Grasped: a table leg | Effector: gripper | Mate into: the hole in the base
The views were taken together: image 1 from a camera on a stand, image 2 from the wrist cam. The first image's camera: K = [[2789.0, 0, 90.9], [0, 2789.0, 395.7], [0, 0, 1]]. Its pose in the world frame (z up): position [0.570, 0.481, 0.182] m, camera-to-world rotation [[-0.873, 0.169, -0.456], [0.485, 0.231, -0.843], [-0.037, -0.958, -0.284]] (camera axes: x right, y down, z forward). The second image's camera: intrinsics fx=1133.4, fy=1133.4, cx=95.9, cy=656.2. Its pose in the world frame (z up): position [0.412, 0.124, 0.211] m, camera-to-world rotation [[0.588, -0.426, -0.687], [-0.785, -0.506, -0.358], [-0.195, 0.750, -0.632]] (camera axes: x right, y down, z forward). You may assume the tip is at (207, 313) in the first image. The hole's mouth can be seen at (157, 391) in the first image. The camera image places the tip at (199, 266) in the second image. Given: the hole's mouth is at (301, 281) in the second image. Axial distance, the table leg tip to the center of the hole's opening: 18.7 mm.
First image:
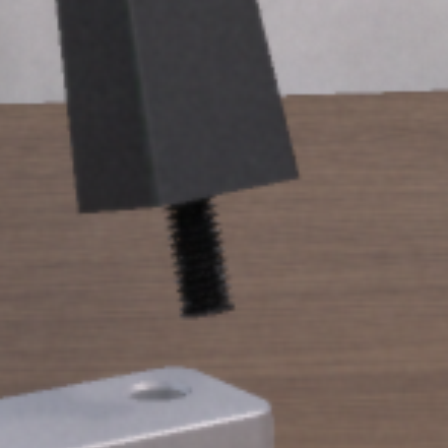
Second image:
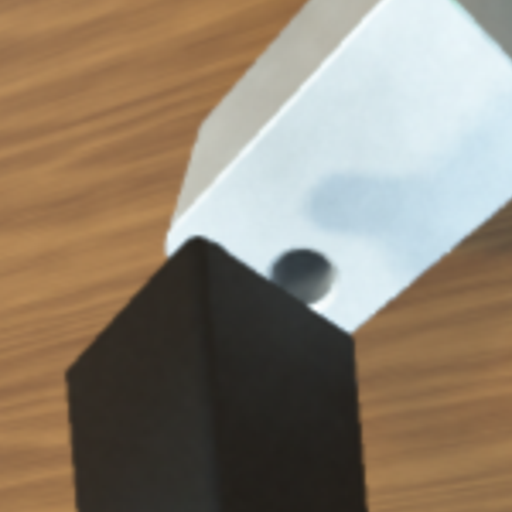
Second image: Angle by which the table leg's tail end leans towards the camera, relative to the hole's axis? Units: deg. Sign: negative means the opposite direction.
-5.0
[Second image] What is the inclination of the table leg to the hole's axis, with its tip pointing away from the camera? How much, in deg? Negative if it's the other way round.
-5.0
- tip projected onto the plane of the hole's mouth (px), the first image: (210, 417)
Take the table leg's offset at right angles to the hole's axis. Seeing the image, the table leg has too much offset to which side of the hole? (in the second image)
The left
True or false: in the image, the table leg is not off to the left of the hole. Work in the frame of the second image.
False
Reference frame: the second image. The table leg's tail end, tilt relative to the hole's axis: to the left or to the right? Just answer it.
right
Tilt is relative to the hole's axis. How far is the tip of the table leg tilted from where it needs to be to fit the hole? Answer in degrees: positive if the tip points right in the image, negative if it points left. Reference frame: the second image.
-11.6°
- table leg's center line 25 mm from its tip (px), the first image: (183, 170)
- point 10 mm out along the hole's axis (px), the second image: (296, 315)
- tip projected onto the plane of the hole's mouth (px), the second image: (216, 203)
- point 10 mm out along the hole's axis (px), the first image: (155, 337)
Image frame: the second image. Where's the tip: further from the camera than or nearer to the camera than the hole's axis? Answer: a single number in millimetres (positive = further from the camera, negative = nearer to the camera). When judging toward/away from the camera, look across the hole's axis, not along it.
-10.9
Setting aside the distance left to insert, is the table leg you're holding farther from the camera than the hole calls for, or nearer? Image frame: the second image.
Nearer
